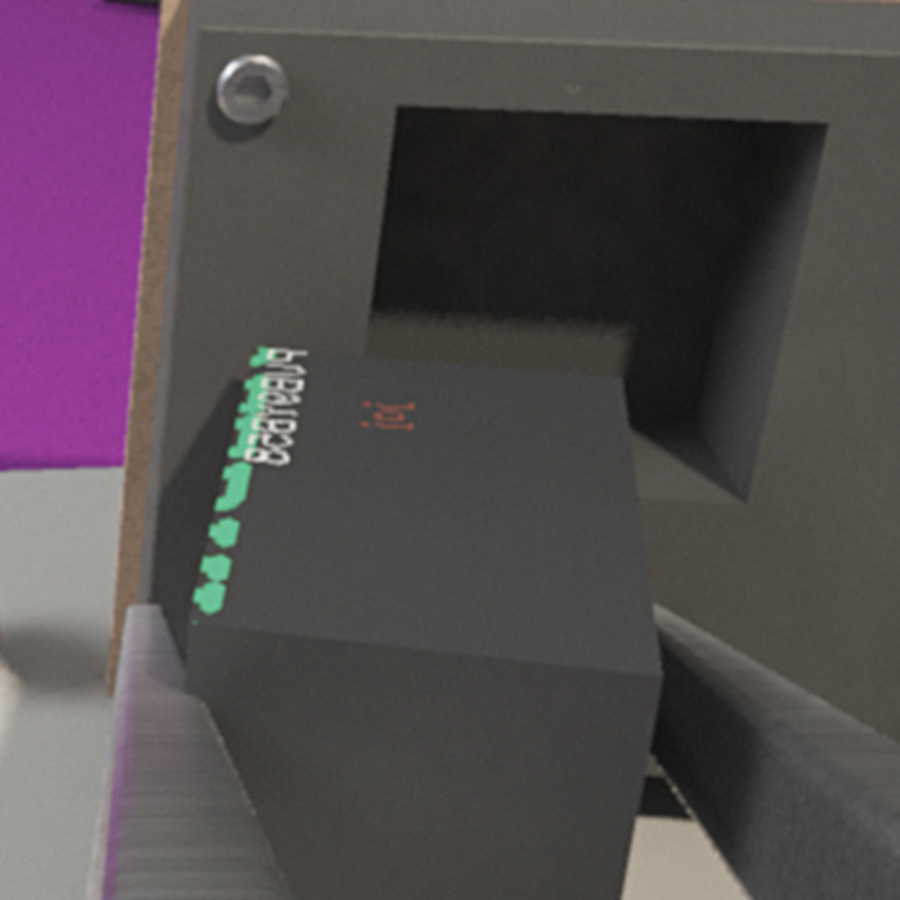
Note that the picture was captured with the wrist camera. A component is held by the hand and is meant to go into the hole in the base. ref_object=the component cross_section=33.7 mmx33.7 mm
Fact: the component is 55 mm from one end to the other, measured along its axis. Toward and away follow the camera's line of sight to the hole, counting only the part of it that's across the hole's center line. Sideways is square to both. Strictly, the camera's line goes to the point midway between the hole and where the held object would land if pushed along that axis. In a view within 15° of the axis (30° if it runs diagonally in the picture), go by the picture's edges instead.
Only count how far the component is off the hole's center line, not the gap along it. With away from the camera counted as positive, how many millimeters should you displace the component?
-12.8 mm
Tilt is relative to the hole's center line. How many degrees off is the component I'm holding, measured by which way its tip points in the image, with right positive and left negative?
8.1°
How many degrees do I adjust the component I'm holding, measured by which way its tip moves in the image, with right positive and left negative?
-8.1°
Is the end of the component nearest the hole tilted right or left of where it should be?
right
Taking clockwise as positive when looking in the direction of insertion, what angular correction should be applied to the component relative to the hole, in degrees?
1.6°
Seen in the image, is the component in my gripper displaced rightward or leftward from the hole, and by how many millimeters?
Leftward, 21.0 mm
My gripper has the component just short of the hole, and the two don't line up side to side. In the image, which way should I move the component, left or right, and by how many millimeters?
Right, 21.0 mm
